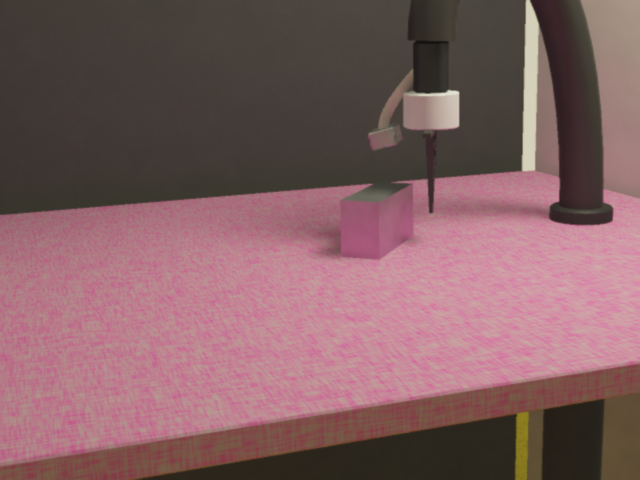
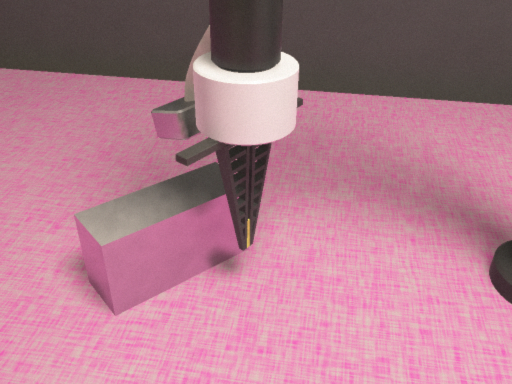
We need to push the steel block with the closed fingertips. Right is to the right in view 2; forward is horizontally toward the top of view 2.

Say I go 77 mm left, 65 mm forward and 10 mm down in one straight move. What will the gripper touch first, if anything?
The steel block
